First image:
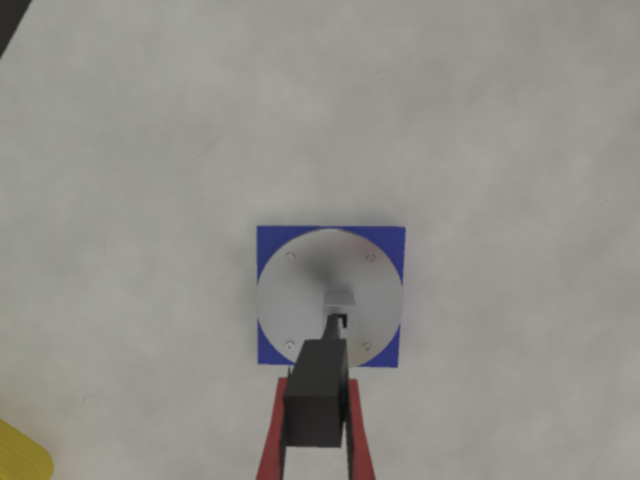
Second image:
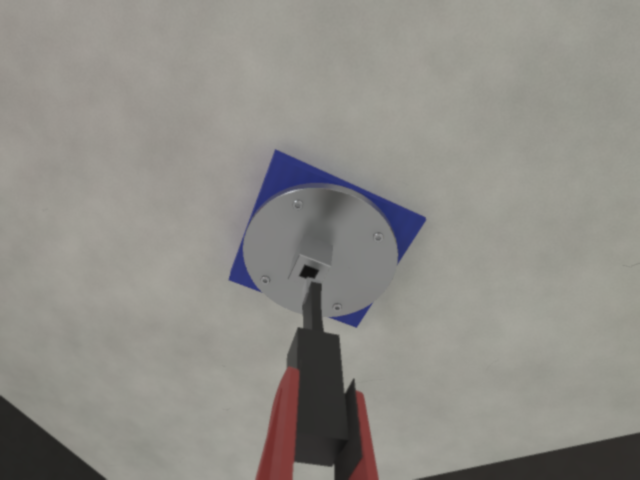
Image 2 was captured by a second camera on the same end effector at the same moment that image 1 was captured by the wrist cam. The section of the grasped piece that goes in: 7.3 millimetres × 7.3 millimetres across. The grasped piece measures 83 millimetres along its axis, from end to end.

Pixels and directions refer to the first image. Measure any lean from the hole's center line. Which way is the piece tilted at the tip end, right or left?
Right
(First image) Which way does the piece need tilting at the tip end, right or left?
Left
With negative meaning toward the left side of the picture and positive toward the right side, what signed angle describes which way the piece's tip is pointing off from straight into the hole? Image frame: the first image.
+7°
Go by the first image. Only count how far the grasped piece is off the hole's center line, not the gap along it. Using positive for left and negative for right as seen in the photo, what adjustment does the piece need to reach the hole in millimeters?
-2.2 mm
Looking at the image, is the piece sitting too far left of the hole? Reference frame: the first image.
Yes
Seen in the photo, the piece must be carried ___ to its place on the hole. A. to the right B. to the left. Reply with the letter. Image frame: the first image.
A
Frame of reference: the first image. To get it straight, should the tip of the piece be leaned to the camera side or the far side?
Lean it 2° to the camera side.
